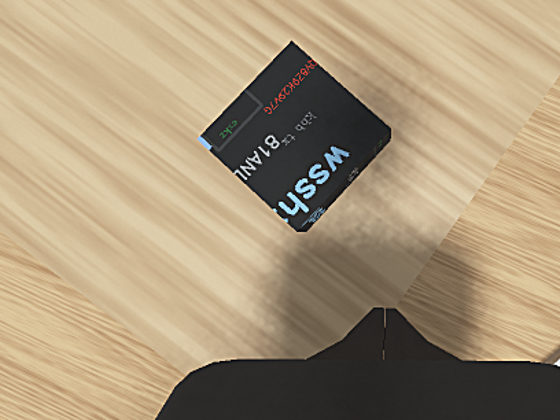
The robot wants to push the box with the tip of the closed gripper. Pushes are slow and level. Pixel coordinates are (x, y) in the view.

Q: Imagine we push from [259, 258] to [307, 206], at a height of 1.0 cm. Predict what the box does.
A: It slides, and turns counterclockwise by about 15° (seen from above).
